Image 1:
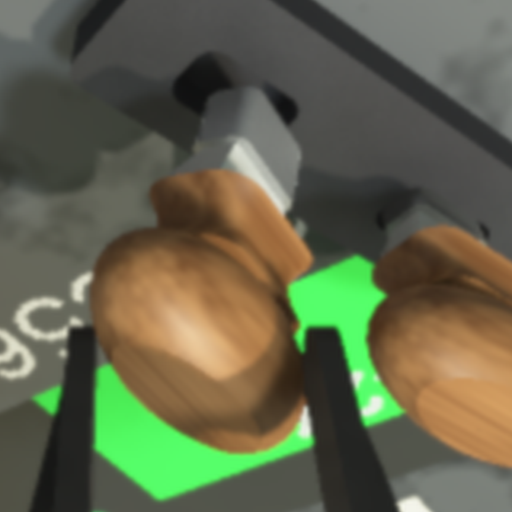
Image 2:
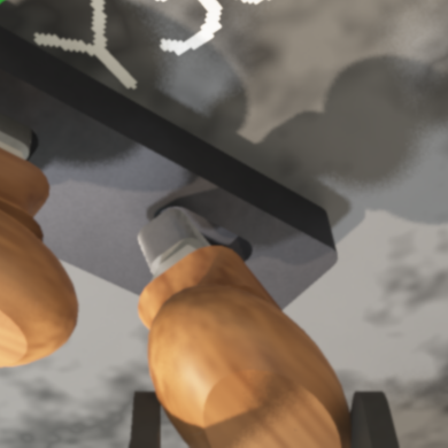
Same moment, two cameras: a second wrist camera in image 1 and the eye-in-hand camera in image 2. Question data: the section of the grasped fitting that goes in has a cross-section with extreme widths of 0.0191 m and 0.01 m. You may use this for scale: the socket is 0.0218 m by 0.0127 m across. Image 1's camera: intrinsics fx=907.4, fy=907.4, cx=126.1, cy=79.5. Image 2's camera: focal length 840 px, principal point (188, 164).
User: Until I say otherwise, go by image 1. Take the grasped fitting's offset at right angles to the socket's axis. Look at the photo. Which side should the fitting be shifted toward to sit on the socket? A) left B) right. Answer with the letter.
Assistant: A
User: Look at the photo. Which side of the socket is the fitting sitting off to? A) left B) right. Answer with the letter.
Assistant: B
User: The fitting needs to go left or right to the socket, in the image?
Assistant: Left
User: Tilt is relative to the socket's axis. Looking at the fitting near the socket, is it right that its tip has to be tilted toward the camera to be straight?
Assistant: No
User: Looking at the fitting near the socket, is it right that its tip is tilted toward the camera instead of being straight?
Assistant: Yes
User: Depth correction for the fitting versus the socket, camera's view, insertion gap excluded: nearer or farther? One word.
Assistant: nearer
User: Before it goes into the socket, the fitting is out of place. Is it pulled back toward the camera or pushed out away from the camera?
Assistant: Pushed out
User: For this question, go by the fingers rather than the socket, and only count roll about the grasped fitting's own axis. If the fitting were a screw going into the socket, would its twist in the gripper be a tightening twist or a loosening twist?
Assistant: It would be a loosening twist of 33 degrees.
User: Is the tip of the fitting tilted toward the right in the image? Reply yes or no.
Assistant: yes
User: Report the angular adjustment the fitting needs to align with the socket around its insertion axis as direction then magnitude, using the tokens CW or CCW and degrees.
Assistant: CCW 23
